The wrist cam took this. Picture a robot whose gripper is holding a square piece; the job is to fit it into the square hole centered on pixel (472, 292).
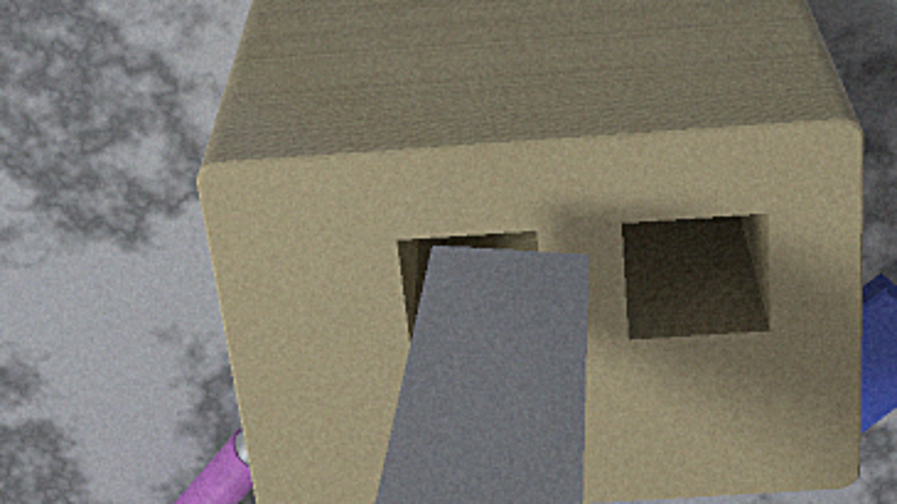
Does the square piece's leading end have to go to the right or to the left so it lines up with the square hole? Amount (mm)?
left, 4.4 mm
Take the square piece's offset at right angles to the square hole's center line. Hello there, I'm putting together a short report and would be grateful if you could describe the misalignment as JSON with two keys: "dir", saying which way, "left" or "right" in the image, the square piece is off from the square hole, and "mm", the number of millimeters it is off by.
{"dir": "right", "mm": 4.4}
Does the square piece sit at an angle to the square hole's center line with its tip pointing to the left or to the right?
right
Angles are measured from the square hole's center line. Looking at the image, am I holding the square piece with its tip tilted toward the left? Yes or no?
No
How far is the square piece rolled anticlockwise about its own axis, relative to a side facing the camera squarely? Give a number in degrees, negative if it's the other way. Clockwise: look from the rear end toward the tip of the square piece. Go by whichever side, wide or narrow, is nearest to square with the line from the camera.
+5
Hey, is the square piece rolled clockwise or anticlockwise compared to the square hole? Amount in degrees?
clockwise, 5°
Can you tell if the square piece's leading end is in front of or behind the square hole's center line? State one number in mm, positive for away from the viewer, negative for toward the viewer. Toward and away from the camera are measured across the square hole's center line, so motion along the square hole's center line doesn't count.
-13.4
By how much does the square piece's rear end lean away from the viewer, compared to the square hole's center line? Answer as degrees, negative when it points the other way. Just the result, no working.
-7
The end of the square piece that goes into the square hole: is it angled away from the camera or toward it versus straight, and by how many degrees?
Away from the camera, 7°
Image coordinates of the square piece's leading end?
(509,319)
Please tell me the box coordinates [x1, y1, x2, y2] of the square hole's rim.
[396, 230, 546, 351]
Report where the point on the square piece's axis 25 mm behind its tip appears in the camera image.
(492,468)
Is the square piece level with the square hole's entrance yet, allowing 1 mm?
no
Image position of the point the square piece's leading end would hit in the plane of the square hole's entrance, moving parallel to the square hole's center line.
(506,205)
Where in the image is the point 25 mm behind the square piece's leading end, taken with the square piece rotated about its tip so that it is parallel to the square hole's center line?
(513,495)
